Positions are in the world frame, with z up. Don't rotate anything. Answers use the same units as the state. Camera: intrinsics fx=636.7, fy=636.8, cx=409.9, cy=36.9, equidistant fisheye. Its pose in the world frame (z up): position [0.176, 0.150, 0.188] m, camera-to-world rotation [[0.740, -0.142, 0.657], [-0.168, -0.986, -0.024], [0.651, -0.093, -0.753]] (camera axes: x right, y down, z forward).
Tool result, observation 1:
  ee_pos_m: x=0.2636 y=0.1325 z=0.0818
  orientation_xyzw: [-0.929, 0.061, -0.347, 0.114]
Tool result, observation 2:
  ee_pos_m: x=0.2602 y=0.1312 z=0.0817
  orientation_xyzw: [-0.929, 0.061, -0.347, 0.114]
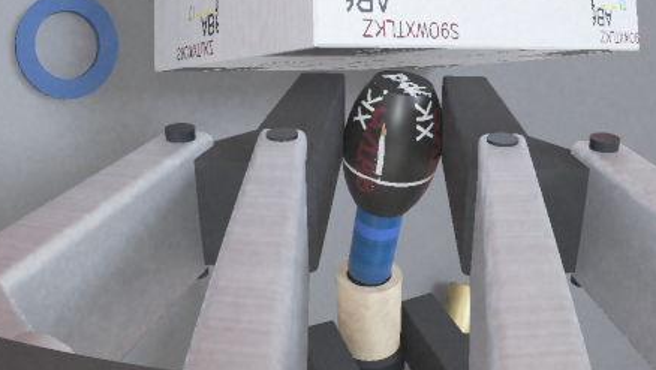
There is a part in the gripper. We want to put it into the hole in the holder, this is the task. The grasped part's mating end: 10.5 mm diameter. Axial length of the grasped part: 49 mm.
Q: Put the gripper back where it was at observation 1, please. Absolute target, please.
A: x=0.2636 y=0.1325 z=0.0818
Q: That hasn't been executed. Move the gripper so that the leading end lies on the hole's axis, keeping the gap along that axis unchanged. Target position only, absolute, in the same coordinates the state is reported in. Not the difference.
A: x=0.2601 y=0.1312 z=0.0818
